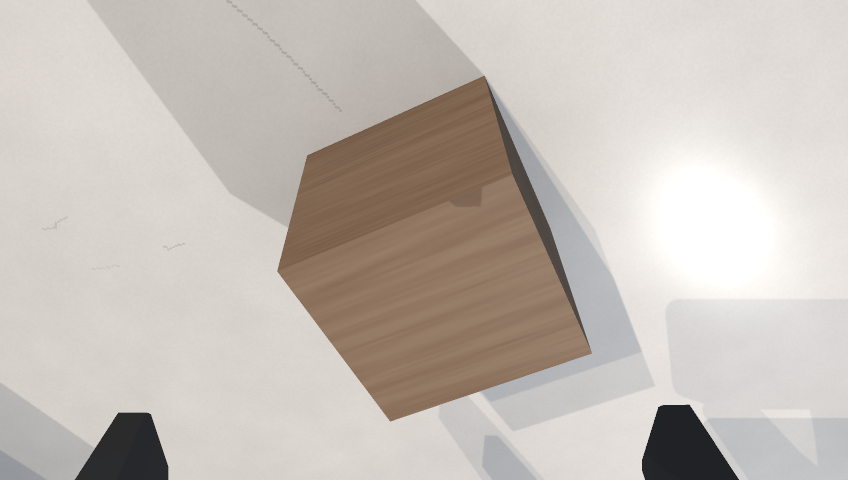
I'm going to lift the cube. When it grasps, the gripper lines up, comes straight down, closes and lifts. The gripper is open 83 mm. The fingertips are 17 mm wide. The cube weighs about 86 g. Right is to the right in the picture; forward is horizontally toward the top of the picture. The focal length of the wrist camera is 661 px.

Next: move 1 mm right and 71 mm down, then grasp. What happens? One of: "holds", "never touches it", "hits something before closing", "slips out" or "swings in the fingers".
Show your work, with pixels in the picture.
Open fingertips: [247, 213] and [569, 211]
Their height above the table: 18 mm
Way in: clear.
The fingers overlap it by 34 mm from their tips.
Width at the pads: 65 mm
Once gripped, the pads press on it about 5° from head-on.
Weight: about 86 g
Center of mass: [438, 246], 6 mm horizontally from the middle of where it's gripped
The pads can hold that.
Answer: holds
